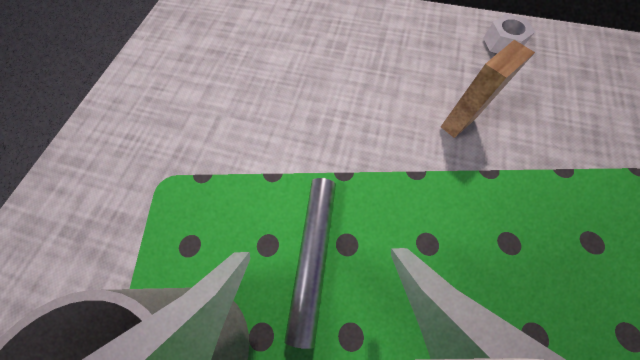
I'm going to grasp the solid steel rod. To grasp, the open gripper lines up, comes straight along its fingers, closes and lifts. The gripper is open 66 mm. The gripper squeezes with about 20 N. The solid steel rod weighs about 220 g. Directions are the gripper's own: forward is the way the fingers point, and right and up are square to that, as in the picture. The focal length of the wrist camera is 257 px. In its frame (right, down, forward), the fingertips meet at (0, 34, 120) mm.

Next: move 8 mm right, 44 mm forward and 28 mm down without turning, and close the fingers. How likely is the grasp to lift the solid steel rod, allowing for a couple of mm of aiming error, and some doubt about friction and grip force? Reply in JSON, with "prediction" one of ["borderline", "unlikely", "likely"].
{"prediction": "borderline"}

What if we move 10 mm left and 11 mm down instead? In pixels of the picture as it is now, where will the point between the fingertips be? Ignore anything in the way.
(300, 274)

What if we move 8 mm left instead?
(302, 253)
